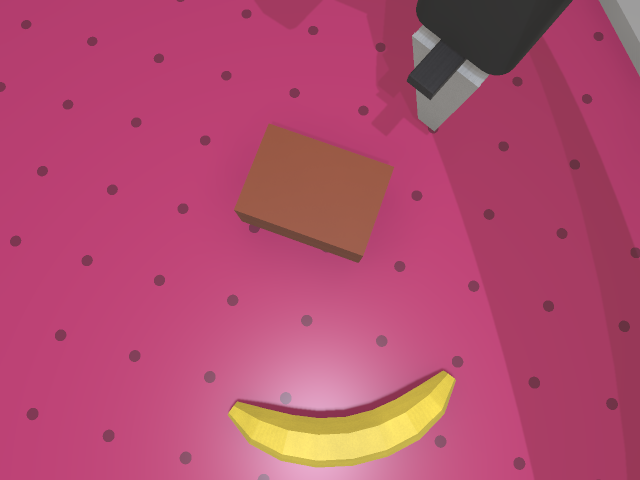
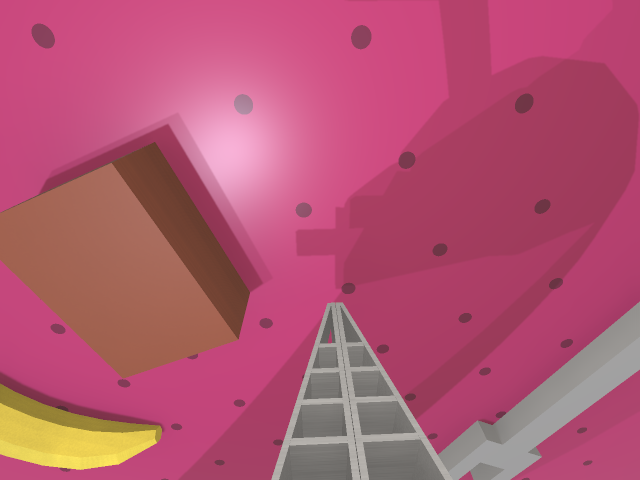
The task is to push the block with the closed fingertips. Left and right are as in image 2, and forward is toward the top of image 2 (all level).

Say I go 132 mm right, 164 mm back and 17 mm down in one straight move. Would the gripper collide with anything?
Yes.
